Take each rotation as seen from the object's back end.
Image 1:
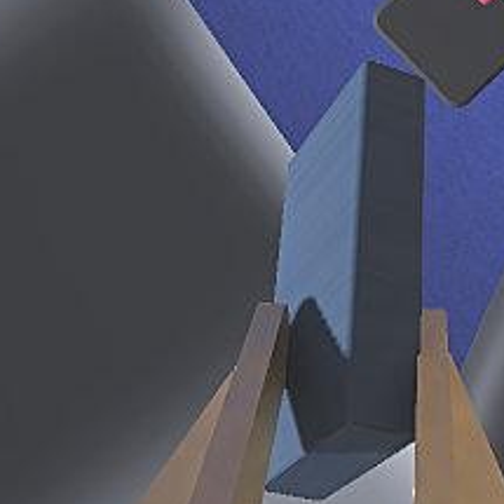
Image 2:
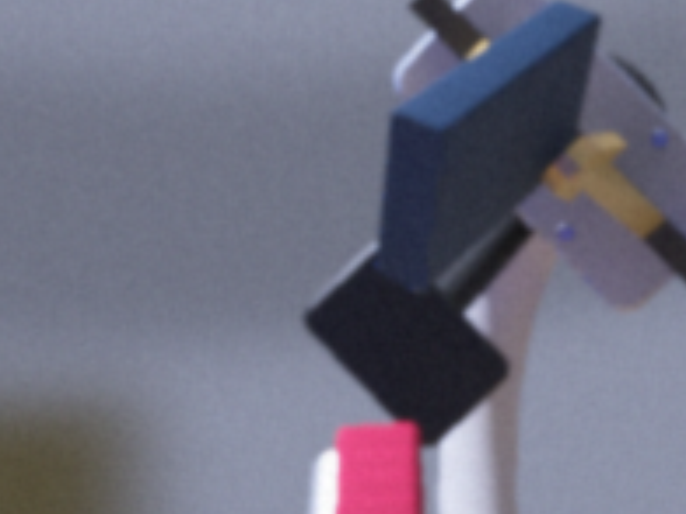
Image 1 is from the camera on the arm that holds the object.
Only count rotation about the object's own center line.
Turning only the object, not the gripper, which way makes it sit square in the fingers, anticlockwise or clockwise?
anticlockwise
